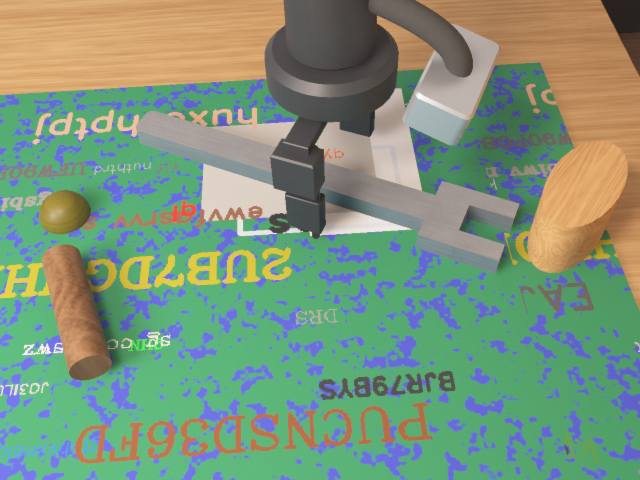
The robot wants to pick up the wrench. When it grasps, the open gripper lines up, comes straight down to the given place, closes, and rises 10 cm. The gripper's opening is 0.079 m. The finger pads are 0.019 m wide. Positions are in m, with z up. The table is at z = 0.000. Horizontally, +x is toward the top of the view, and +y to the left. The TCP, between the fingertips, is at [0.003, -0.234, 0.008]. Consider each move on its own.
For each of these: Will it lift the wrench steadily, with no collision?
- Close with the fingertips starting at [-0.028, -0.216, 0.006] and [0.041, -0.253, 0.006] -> Yes.
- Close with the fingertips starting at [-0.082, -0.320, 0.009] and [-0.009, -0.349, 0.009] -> No.
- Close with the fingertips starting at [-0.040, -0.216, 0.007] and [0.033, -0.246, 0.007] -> Yes.
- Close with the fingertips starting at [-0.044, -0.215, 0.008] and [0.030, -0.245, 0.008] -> Yes.
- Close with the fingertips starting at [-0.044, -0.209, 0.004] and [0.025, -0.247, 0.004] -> Yes.
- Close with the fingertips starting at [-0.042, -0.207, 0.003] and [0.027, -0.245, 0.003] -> Yes.
